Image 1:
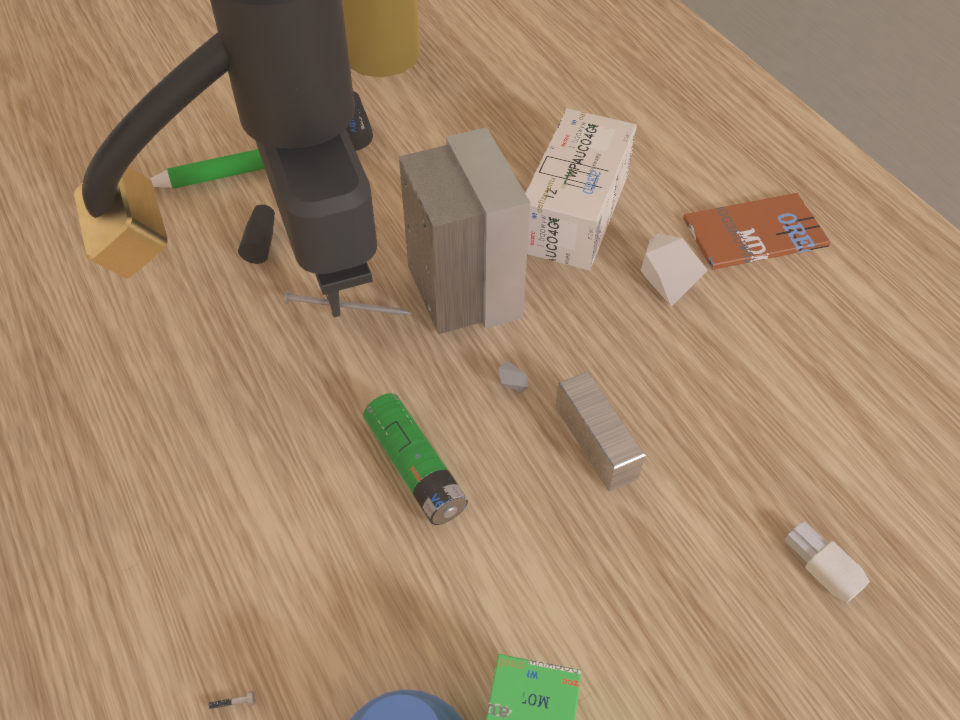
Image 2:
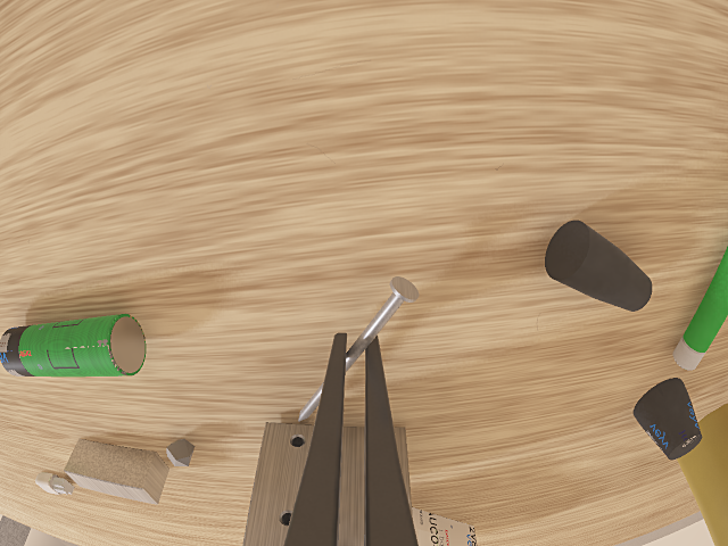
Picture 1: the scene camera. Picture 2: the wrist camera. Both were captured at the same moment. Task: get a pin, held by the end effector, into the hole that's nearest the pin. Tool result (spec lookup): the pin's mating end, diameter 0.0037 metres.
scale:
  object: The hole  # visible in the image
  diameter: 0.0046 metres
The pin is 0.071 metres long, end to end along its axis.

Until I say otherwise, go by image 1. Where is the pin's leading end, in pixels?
(411, 313)
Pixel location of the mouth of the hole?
(429, 307)
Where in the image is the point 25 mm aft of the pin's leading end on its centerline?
(367, 307)
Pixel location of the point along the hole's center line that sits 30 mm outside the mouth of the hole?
(377, 321)
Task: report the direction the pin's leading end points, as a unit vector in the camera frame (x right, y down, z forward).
[0.99, 0.13, -0.02]
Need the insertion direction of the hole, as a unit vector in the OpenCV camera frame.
[0.94, -0.27, 0.21]
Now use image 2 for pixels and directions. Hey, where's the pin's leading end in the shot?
(299, 420)
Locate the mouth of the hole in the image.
(297, 440)
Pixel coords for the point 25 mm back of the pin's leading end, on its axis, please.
(327, 385)
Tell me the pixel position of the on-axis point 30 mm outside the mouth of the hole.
(289, 390)
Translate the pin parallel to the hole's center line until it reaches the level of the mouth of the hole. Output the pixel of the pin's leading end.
(301, 436)
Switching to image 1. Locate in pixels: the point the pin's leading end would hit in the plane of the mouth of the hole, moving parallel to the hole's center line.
(428, 308)
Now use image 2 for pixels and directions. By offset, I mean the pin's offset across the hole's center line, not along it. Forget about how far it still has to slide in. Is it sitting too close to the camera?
No
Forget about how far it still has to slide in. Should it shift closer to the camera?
Yes
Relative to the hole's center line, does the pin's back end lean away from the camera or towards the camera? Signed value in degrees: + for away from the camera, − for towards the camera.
-10.5
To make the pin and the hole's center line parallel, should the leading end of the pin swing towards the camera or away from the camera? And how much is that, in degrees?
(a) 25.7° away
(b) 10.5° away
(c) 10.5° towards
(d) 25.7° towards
c
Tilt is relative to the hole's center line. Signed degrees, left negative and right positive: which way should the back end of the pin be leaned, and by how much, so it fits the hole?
-25.2°
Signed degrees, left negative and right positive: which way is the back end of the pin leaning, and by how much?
+25.2°
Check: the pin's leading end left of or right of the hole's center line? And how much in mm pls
1.6 mm right
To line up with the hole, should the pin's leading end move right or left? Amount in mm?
1.6 mm left
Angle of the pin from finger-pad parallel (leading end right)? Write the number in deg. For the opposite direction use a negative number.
-26.9
